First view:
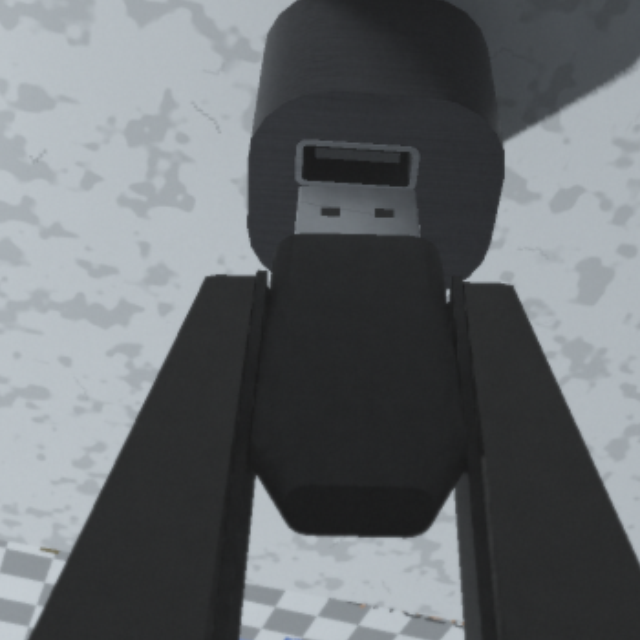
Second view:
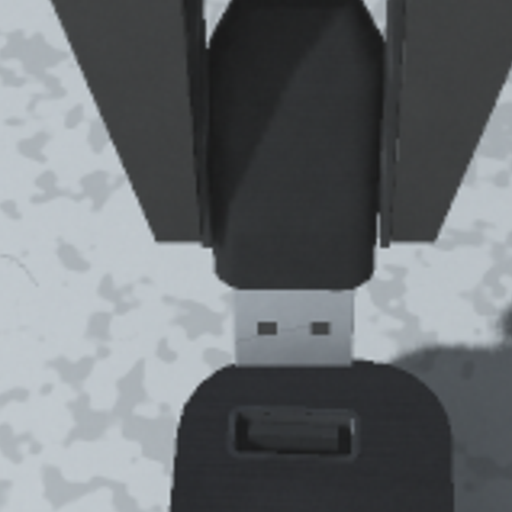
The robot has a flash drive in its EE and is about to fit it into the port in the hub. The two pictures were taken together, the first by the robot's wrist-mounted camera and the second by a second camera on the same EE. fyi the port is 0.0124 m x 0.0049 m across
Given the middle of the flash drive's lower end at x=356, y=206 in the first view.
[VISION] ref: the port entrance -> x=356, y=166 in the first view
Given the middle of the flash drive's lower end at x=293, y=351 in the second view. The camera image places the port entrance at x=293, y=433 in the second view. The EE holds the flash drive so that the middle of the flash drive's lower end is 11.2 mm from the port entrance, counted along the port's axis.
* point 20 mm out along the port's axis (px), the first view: x=354, y=284
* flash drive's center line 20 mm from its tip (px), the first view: x=357, y=311
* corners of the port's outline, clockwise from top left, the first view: x=303, y=144, x=413, y=152, x=408, y=187, x=301, y=179
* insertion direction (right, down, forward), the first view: [0.01, -0.67, 0.75]
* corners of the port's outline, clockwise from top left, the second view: x=236, y=411, x=352, y=416, x=351, y=456, x=233, y=451
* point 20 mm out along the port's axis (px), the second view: x=293, y=328
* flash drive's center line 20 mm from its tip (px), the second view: x=294, y=205
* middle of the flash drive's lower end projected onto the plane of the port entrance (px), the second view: x=293, y=409
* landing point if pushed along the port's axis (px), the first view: x=357, y=143
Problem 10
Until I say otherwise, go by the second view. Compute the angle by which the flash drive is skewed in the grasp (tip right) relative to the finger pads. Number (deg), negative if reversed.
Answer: -1
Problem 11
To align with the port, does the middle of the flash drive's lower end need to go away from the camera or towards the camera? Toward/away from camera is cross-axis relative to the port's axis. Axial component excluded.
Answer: towards
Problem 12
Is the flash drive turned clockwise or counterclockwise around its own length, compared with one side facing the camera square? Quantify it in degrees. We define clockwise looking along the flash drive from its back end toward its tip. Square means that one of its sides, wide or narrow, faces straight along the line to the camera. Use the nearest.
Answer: 0°
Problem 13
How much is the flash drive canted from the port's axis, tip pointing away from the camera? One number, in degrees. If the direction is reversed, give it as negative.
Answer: -11
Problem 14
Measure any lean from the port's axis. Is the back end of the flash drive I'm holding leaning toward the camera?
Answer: No.
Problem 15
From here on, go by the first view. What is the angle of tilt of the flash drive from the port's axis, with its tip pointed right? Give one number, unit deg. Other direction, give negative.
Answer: -1
